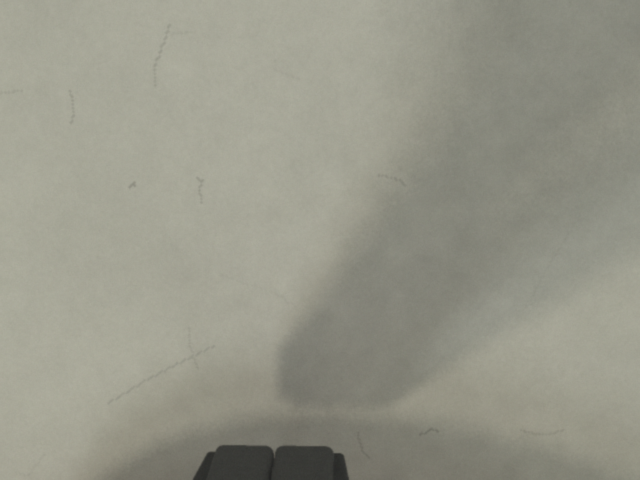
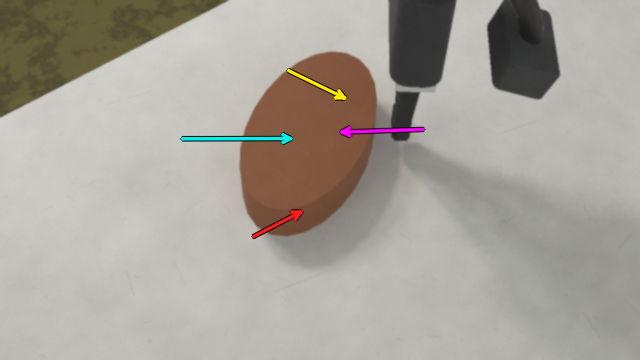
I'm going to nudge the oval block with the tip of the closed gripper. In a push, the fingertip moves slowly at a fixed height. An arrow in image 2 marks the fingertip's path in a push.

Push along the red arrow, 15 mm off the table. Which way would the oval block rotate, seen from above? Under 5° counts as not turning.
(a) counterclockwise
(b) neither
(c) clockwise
a
